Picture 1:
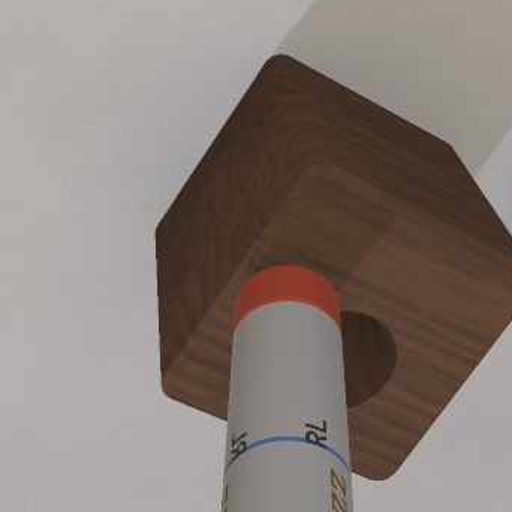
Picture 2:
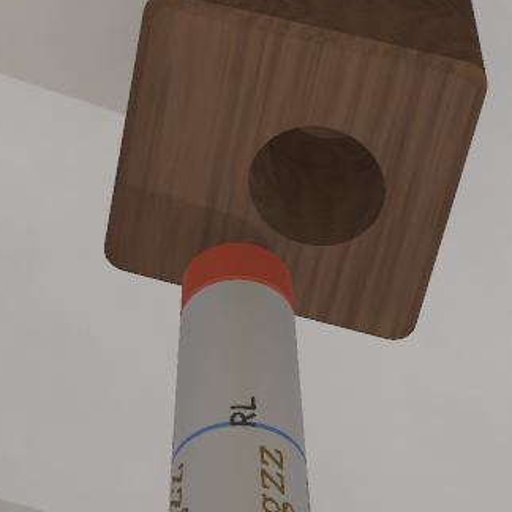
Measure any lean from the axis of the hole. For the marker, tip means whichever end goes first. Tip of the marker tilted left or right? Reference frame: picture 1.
Right

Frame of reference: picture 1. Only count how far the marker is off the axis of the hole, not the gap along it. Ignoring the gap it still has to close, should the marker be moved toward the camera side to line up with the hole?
No

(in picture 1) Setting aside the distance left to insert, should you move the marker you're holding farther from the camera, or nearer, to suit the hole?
Farther

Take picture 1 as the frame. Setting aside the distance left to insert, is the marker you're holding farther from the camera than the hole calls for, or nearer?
Nearer

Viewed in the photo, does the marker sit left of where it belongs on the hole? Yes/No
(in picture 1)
Yes

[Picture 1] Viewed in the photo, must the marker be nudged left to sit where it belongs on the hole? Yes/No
No

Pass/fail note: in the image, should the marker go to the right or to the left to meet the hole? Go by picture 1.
To the right

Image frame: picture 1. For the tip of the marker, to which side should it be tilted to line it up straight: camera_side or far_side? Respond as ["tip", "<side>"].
["tip", "far_side"]
